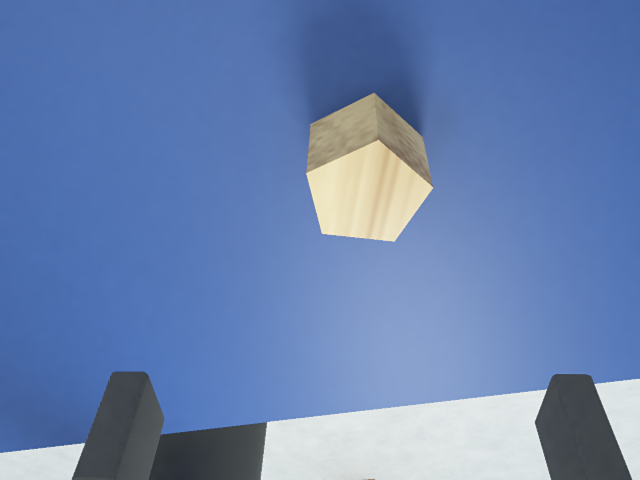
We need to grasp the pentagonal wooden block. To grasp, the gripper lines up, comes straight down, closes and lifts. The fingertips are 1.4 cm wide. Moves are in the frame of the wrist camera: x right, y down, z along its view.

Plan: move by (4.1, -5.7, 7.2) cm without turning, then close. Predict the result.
A finger hits the pentagonal wooden block on the way in.
